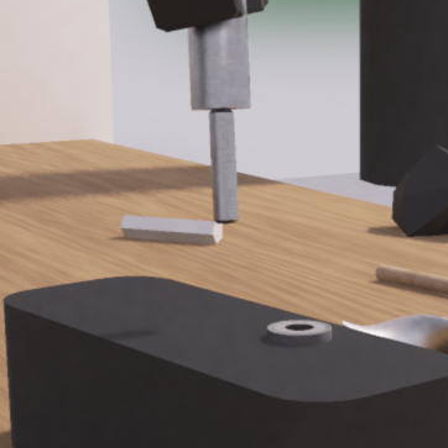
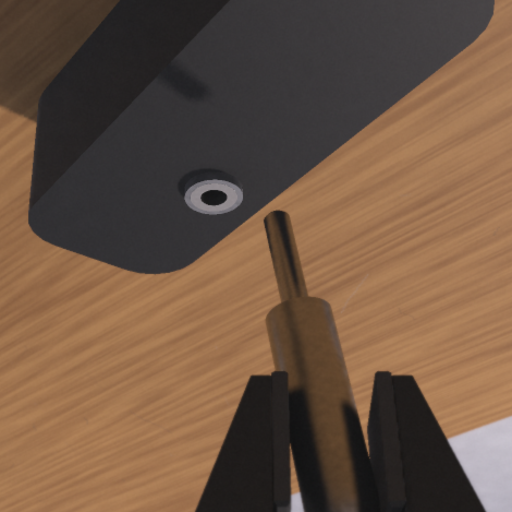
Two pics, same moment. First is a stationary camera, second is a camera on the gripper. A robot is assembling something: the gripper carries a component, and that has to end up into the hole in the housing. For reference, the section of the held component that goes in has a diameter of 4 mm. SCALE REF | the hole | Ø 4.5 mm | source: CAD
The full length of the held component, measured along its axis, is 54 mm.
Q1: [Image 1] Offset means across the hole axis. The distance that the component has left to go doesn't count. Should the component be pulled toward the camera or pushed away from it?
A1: pulled
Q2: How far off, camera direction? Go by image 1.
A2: 12.5 mm too far from the camera.
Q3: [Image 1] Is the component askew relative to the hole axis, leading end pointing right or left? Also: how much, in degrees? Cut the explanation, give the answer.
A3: Right, 2 deg
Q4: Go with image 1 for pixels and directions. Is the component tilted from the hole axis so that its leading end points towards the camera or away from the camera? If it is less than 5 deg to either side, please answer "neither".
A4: Towards
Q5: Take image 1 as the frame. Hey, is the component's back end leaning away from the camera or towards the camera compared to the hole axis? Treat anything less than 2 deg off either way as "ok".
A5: Away
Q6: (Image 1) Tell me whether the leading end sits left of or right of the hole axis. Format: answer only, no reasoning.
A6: Left
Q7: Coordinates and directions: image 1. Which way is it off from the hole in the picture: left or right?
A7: Left
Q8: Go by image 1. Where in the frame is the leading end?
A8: x=226, y=223
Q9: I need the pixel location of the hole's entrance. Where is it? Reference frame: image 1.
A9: x=299, y=327
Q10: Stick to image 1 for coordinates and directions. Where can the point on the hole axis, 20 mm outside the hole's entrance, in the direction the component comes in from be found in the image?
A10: x=299, y=197
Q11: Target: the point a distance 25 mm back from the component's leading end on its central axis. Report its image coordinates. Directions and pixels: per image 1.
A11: x=219, y=63
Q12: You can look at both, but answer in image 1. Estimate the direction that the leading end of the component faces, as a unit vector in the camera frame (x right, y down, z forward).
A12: [0.04, 0.99, 0.12]
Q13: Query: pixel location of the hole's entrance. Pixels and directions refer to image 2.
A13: x=213, y=197
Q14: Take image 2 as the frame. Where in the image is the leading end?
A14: x=276, y=216
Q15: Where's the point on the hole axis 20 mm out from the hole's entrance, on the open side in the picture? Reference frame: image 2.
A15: x=217, y=299
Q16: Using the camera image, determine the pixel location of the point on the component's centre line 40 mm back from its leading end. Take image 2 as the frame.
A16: x=331, y=460
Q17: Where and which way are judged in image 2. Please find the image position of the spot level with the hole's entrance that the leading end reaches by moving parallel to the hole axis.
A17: x=270, y=142
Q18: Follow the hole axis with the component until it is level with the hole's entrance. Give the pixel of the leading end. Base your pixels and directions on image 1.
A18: x=227, y=309
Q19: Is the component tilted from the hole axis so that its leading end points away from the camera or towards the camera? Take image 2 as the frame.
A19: Away
